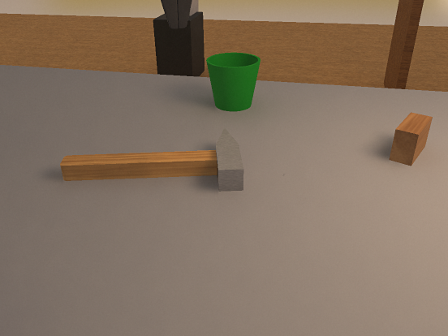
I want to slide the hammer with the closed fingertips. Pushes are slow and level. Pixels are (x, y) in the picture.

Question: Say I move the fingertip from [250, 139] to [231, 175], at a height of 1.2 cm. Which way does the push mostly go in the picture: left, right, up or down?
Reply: down

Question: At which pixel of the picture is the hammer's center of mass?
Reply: [219, 161]

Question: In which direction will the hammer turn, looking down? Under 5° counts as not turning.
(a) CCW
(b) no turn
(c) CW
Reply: c
